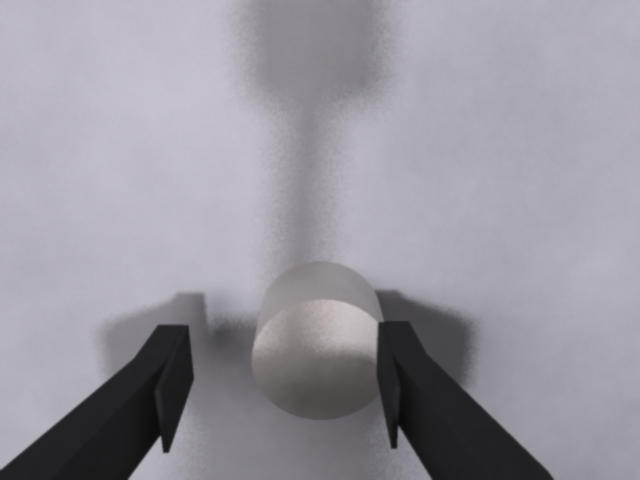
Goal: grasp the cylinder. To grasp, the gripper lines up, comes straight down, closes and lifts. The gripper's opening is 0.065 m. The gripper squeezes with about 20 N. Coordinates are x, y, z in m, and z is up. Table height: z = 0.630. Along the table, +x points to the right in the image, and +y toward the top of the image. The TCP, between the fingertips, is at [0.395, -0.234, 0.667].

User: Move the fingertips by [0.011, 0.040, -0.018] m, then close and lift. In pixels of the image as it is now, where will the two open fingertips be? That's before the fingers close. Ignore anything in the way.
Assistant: [223, 227] and [405, 225]

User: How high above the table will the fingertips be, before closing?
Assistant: 0.018 m

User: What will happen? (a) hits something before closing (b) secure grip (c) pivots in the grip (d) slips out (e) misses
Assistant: e

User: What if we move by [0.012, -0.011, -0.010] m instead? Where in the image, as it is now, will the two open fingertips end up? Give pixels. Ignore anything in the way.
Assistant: [232, 362] and [405, 359]

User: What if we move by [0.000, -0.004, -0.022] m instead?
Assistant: [204, 330] and [370, 327]

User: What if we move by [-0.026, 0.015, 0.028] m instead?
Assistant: [77, 362] and [302, 358]

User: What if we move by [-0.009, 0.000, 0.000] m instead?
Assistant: [164, 352] and [350, 349]

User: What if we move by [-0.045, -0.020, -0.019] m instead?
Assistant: [91, 370] and [255, 367]
